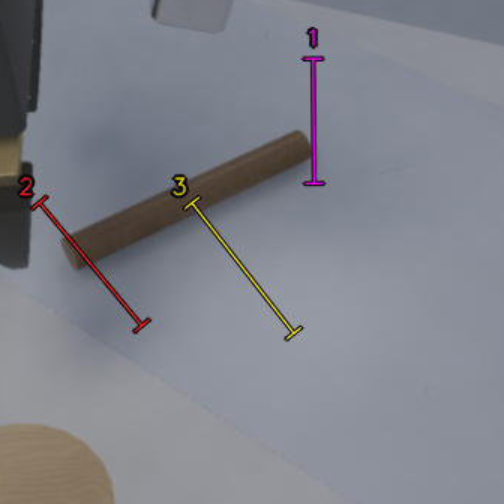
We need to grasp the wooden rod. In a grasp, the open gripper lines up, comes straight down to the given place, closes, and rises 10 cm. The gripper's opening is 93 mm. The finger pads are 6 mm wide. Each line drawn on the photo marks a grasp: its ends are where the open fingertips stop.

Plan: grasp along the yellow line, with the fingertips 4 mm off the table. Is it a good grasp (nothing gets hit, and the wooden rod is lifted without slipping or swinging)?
No.
